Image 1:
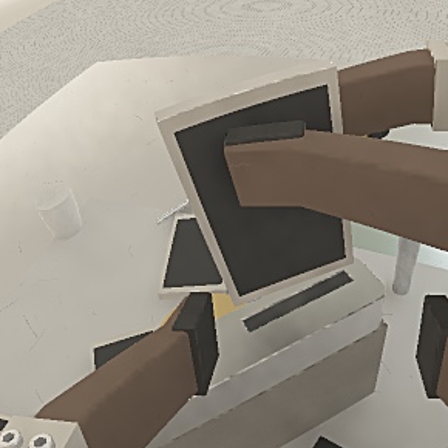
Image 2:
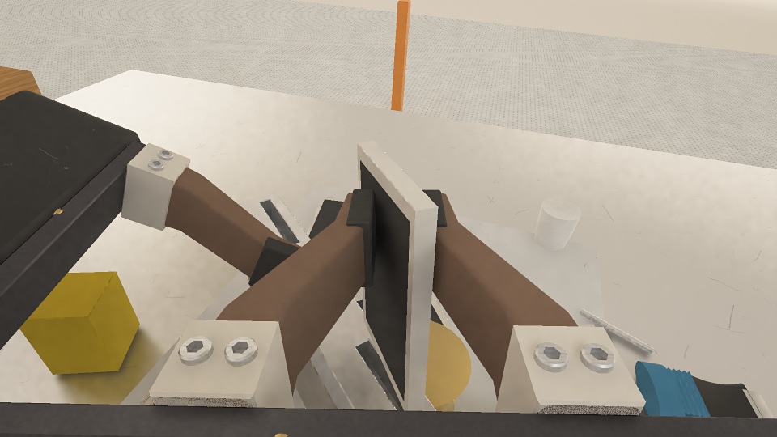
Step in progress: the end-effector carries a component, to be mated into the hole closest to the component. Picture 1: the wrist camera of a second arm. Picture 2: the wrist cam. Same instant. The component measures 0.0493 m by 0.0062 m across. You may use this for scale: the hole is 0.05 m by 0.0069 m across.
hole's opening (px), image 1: x=299, y=299
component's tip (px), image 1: x=292, y=279
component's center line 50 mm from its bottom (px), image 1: x=268, y=180
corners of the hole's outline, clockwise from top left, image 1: x=242, y=319, x=344, y=269, x=353, y=279, x=249, y=331
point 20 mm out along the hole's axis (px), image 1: x=297, y=265
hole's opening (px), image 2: x=391, y=386
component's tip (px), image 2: x=390, y=362
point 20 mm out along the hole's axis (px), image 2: x=394, y=357
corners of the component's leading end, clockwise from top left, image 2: x=364, y=322, x=377, y=318, x=423, y=412, x=407, y=418
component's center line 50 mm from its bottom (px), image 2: x=390, y=261
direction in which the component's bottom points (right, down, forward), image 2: [0.00, 0.86, 0.51]
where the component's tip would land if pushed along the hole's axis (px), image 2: x=388, y=382
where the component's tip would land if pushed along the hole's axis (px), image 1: x=294, y=301
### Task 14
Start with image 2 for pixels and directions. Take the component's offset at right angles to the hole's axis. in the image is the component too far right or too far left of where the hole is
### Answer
too far left
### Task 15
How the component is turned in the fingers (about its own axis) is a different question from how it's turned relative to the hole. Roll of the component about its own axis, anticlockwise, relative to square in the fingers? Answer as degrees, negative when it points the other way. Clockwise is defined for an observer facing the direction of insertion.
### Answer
+22
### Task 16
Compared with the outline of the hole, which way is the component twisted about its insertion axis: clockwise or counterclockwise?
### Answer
It's twisted clockwise.
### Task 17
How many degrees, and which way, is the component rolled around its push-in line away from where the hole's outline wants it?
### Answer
12° clockwise.
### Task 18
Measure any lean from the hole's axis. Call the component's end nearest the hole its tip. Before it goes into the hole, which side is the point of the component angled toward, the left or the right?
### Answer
It's angled toward the right.
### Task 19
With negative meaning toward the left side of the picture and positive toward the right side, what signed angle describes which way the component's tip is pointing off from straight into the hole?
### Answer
+4°
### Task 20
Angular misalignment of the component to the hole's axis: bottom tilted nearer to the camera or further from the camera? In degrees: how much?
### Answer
nearer, 5 degrees
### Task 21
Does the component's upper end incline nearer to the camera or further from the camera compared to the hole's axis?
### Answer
further
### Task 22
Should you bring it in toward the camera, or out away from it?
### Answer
In toward the camera
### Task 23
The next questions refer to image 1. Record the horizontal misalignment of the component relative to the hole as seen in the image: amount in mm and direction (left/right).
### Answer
2.1 mm left
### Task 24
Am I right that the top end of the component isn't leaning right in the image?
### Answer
Yes
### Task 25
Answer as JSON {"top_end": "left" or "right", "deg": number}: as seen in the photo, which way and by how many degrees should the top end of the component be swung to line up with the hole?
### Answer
{"top_end": "right", "deg": 6}
